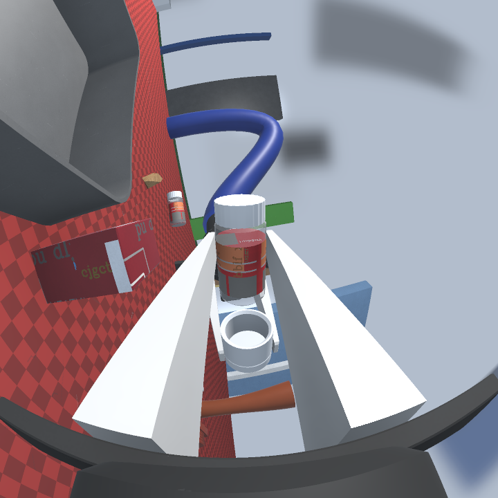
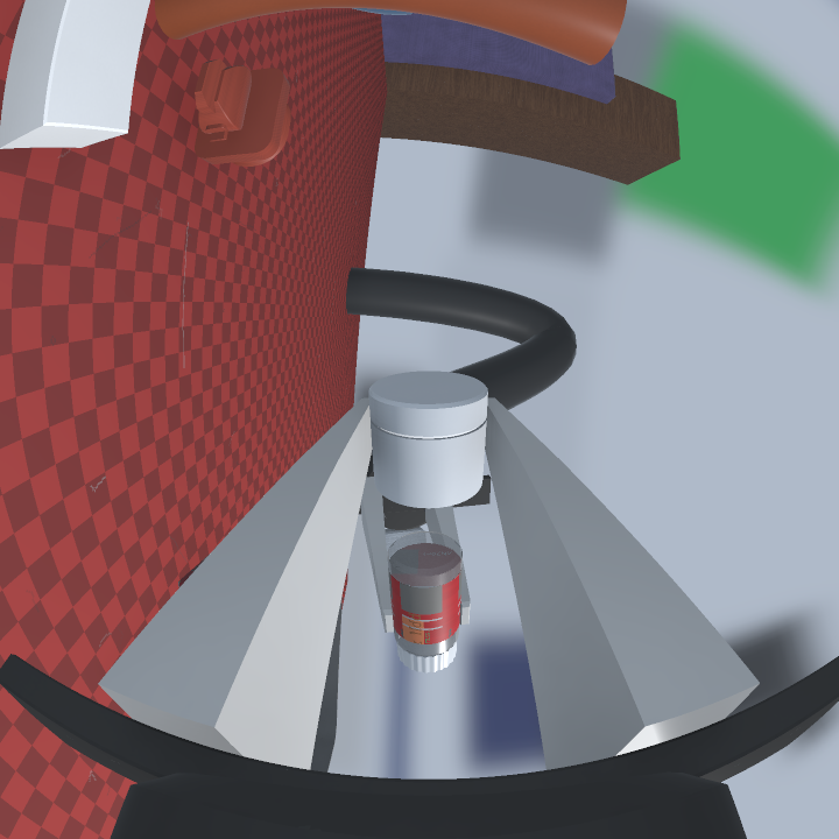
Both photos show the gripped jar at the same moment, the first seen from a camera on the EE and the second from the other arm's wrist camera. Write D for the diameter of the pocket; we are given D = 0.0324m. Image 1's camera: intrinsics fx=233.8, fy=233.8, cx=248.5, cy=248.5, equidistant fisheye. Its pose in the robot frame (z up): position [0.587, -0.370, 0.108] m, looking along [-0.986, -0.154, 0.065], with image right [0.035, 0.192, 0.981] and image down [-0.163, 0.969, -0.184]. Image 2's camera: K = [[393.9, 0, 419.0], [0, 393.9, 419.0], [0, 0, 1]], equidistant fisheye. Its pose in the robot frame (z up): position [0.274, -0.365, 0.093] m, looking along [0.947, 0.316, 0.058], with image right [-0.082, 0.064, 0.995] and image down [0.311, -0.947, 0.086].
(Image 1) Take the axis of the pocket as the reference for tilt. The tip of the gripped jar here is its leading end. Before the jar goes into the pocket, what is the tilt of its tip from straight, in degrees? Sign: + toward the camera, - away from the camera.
+5°

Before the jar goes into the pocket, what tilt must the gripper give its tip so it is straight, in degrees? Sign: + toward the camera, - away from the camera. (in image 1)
-5°

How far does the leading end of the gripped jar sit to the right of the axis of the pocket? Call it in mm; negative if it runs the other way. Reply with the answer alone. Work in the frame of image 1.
-2.1

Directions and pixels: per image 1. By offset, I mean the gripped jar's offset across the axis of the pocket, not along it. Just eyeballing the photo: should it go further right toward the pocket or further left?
It should go further right.

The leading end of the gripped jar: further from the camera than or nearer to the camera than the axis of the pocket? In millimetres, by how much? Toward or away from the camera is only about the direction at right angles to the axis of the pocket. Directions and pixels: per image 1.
further, 4.4 mm
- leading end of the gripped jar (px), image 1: [242, 293]
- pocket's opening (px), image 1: [246, 327]
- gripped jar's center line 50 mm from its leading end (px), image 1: [240, 222]
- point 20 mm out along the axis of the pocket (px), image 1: [246, 308]
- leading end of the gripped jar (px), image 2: [424, 548]
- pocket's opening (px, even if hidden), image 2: [428, 477]
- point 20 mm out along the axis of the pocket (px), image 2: [428, 521]
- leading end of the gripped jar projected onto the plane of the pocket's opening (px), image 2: [424, 484]
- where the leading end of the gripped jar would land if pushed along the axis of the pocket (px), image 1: [243, 323]
